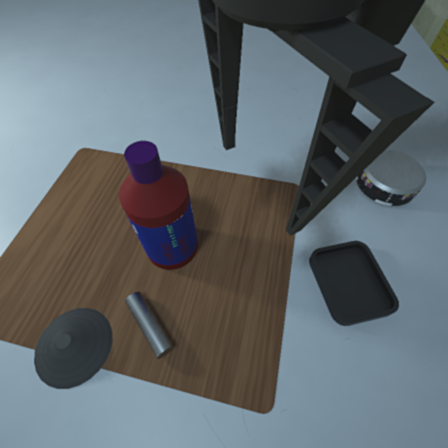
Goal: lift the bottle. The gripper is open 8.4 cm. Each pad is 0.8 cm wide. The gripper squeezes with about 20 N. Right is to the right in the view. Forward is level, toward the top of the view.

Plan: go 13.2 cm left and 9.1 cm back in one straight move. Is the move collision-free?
Yes.
